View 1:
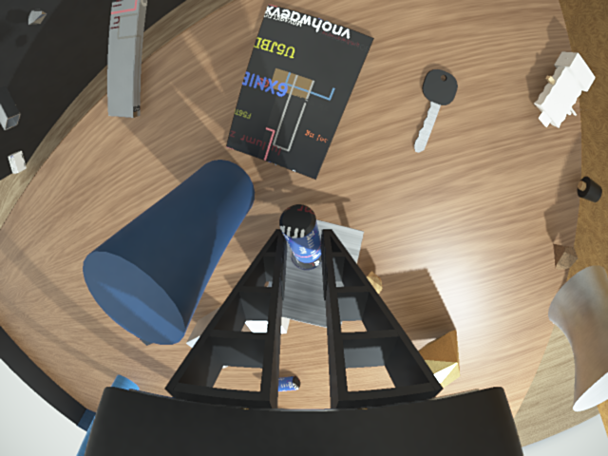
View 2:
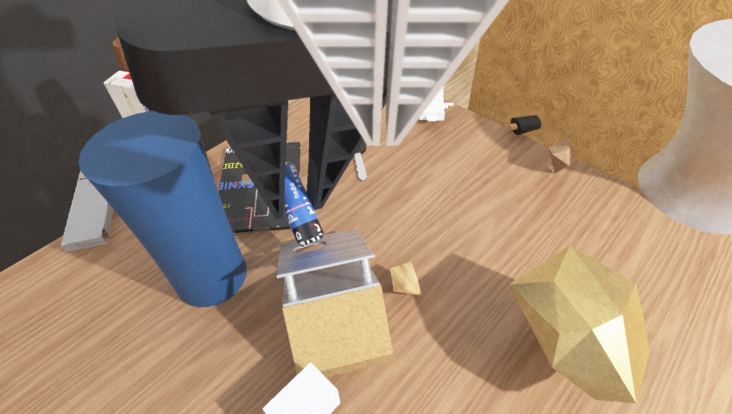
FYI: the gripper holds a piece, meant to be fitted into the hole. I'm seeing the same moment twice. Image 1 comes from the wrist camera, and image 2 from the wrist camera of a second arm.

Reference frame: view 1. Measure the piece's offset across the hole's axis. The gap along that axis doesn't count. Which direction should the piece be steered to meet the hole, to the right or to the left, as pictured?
It should be steered to the left.
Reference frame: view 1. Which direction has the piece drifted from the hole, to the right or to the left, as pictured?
It has drifted to the right.
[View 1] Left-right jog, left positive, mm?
2.0 mm
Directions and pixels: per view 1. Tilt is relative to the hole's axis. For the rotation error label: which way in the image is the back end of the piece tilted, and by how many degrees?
Left, 7.7°
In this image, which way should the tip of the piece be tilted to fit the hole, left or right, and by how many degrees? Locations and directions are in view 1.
Left, 7.7 degrees
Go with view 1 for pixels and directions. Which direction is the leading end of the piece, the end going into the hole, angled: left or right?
right
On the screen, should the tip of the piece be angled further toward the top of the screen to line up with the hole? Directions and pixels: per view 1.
Yes
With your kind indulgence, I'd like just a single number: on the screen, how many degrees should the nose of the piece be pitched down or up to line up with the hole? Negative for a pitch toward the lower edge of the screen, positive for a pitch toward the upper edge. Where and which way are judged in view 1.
+18.6°
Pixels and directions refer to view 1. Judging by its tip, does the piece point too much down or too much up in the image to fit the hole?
down
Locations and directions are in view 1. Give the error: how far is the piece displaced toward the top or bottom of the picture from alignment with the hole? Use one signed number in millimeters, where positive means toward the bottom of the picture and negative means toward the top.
+1.1 mm
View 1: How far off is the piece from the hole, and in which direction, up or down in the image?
1.1 mm down
